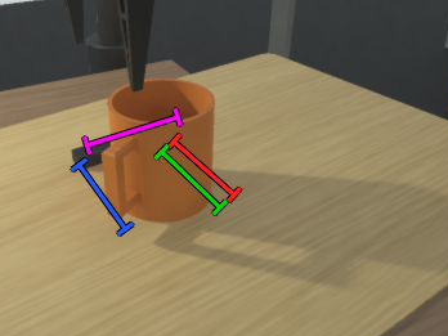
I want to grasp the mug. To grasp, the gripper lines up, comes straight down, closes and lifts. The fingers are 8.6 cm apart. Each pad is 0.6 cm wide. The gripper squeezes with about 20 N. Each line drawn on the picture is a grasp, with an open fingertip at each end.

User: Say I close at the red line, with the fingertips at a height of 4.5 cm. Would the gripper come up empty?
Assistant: No.
